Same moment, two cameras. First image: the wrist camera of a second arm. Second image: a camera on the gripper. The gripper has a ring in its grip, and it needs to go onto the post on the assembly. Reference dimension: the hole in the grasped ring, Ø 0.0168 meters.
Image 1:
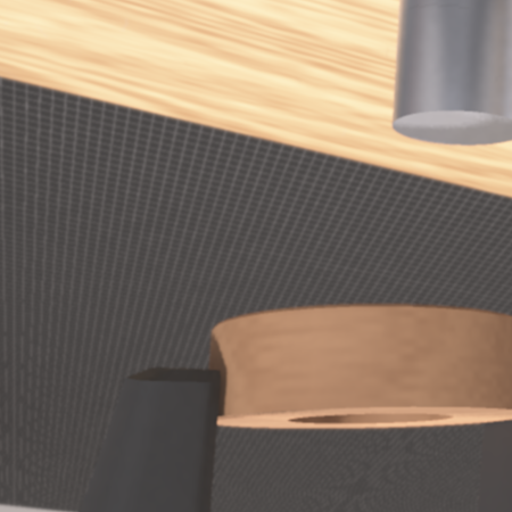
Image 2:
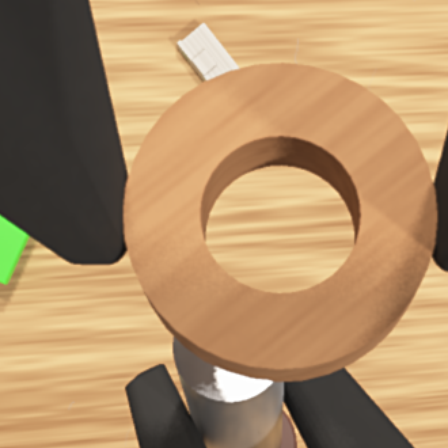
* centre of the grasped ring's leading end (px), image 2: (280, 238)
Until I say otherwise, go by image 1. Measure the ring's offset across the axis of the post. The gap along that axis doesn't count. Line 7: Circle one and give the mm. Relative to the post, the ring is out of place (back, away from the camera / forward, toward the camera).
Back, away from the camera, 3 mm
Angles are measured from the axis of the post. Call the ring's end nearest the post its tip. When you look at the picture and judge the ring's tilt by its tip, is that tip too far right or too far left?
The tip is too far left.
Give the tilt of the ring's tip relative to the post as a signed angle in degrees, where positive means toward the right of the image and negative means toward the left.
-3°
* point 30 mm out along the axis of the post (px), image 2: (217, 257)
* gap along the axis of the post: 22 mm
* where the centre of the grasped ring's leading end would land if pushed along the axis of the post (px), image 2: (278, 305)
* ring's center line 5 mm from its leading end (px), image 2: (280, 225)
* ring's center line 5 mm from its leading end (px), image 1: (371, 379)
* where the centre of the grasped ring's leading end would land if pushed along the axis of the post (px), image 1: (384, 131)
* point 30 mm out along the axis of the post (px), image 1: (448, 416)
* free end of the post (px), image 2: (228, 346)
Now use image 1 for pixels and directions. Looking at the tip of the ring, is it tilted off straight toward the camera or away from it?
Away
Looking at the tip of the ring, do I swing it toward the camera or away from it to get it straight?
Toward
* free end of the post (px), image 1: (459, 129)
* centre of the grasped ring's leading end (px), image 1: (372, 330)
